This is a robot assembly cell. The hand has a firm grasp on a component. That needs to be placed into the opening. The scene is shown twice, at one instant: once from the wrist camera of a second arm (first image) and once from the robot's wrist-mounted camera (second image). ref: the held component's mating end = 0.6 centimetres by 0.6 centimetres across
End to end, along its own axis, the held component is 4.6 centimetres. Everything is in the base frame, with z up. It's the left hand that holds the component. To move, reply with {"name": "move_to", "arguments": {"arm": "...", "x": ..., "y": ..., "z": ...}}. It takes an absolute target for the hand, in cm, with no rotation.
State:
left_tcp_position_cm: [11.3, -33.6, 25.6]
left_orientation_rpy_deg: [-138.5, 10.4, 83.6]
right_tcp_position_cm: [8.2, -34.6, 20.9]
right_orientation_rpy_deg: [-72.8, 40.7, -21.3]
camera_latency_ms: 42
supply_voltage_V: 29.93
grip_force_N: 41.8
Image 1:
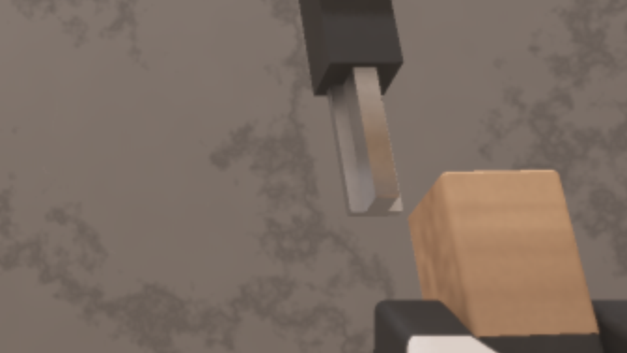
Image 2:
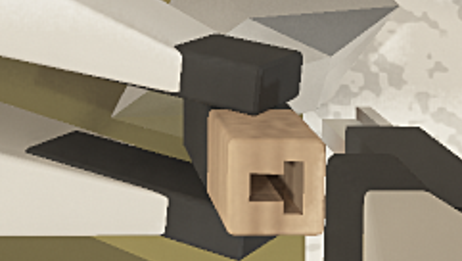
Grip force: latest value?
41.8 N
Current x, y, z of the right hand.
[8.2, -34.6, 20.9]
